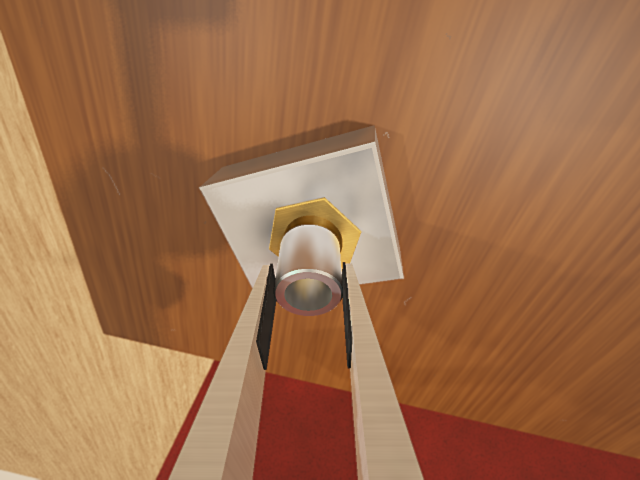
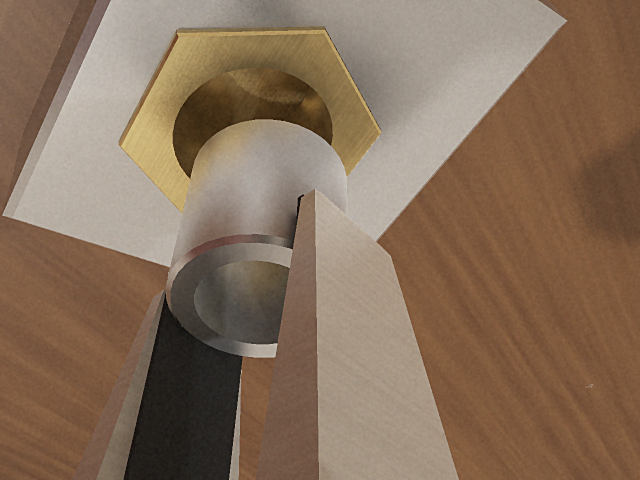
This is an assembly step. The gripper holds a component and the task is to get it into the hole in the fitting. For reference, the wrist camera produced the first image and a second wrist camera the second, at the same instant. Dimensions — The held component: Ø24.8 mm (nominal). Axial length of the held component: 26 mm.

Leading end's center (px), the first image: (310, 248)
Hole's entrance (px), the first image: (312, 241)
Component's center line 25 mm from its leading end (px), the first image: (308, 294)
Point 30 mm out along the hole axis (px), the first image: (300, 286)
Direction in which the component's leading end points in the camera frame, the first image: [0.00, -0.63, 0.78]
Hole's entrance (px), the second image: (254, 140)
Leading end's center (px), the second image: (269, 184)
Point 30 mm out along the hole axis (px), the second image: (274, 265)
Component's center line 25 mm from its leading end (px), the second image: (258, 302)
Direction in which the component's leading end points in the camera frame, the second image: [0.00, -0.70, 0.71]
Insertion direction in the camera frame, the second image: [-0.17, -0.68, 0.71]
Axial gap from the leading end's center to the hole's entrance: 9.4 mm
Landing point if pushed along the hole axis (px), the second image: (263, 150)
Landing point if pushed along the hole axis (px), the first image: (313, 236)
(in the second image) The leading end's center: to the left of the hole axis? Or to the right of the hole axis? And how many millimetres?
Right, 1.3 mm
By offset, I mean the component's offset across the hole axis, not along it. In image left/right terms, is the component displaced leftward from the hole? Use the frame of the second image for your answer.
No
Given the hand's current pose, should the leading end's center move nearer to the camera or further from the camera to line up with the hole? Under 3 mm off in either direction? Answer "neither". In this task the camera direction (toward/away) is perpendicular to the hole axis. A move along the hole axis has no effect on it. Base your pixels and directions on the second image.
neither
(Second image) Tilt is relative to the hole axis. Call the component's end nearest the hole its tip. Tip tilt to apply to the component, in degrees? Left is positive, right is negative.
+10°
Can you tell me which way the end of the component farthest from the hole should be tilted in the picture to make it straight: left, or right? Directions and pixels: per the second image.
Right
